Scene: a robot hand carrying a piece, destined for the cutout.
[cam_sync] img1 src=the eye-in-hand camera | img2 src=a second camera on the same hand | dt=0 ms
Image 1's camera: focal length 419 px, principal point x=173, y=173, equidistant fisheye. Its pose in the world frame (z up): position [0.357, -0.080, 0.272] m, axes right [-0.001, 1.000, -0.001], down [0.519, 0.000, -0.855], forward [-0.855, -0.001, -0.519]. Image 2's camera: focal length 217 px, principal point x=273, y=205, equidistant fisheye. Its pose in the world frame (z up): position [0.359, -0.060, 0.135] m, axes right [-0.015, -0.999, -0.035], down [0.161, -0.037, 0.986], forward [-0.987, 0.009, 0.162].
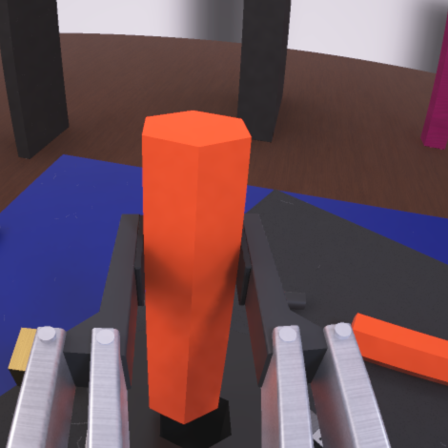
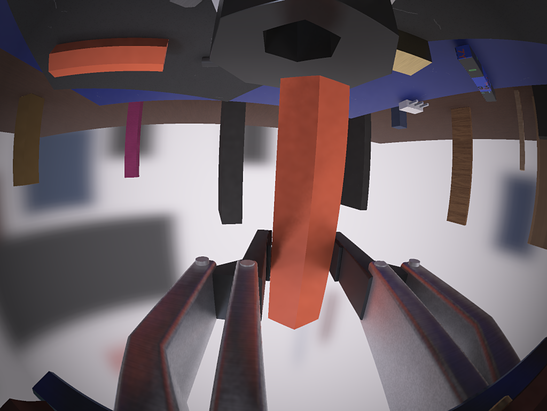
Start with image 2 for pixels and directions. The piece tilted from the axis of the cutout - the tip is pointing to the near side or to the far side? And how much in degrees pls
Near side, 7°
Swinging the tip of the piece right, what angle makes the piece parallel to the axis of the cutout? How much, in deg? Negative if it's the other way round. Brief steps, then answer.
Tip at x=312, y=86
50 mm back along its center line: x=306, y=188
If it were straight, that would be at x=310, y=190
The difference has a component of 3.4 px left
At about 2.1 px/mm, that's 3.4 / 2.1 = 1.6 mm
Its rear end leans asin(1.6 / 50) = 2° that way, so its tip points right
=> -2
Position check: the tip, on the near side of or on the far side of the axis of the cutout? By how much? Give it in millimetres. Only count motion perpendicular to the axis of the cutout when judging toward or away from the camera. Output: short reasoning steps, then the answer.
Image 2: tip at x=312, y=86, cutout at x=300, y=43
Image 1: tip at x=183, y=393, cutout at x=195, y=418
Let g be the gap along the axis, d the offset away from image 2's camera, and s the offset to the right in image 2
s ≈ 5.8 mm
In image 2 it looks 20.6 mm out along the axis: 0.83 g + 0.55 d - 0.02 s = 20.6
In image 1 it looks 11.8 mm out along the axis: 0.43 g + 0.88 d - 0.21 s = 11.8
Solving: g = 22.4 mm, d = 3.8 mm
=> Far side, 3.8 mm
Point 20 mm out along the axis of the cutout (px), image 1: x=196, y=401
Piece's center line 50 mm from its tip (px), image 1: x=187, y=319
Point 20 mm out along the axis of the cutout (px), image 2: x=300, y=78
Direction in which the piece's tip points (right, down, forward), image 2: [0.05, -0.96, -0.28]
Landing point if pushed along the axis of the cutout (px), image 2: x=312, y=48
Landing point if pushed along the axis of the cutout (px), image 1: x=182, y=413
